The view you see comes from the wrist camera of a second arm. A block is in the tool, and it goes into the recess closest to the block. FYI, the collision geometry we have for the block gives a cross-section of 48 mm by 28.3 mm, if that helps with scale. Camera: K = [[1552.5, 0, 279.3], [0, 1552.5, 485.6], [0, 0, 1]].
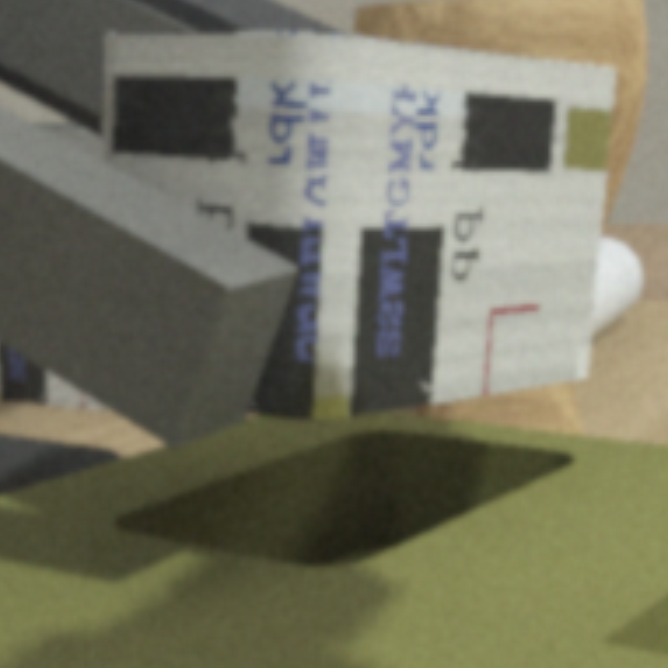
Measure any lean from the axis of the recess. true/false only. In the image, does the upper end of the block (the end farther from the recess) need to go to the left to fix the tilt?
true
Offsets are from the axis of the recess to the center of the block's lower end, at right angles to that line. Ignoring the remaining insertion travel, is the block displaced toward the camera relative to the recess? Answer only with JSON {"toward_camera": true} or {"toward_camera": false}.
{"toward_camera": true}
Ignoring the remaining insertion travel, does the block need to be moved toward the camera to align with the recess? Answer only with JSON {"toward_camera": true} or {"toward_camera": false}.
{"toward_camera": false}
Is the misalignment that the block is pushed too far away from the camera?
No
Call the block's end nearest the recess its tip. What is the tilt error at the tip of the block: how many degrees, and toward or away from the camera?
2.0° toward the camera
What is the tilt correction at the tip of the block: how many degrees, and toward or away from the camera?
2.0° away from the camera
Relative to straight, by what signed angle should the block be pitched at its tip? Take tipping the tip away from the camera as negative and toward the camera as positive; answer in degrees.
-2.0°
